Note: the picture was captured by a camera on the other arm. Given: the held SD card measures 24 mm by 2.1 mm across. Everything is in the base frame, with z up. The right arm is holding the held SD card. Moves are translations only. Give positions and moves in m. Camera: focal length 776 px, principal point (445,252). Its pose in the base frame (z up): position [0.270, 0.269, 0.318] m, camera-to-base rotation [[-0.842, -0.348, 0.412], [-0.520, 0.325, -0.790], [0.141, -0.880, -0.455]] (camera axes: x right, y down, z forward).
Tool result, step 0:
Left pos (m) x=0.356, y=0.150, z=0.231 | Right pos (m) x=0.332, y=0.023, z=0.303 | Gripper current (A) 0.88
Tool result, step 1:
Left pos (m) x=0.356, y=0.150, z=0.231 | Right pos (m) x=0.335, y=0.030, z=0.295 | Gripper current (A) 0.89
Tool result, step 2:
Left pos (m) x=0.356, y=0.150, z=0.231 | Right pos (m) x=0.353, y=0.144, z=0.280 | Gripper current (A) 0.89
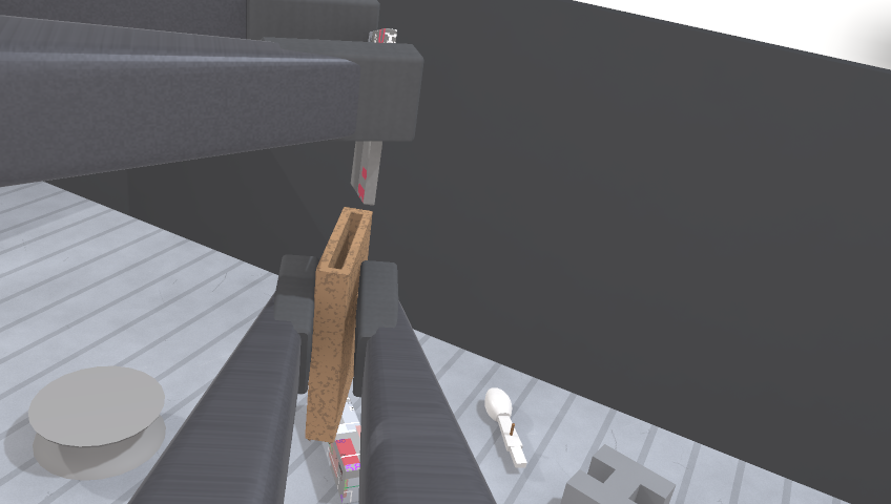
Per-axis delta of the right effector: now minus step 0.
x=0.021, y=0.121, z=-0.023

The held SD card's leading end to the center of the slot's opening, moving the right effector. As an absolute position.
x=0.355, y=0.145, z=0.269
